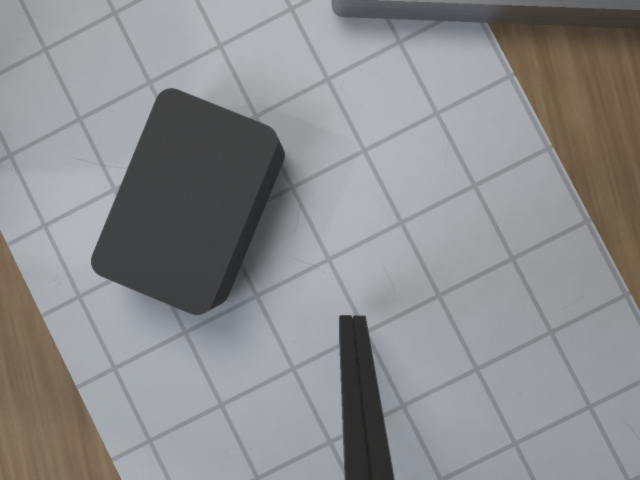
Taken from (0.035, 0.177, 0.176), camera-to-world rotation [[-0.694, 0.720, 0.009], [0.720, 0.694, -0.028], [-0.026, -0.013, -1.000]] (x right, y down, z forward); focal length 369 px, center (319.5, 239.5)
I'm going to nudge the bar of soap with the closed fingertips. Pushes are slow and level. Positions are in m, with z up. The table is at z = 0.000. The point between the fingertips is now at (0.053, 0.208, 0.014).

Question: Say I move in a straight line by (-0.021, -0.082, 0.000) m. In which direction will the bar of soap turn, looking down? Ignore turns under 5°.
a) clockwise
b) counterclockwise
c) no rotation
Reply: b
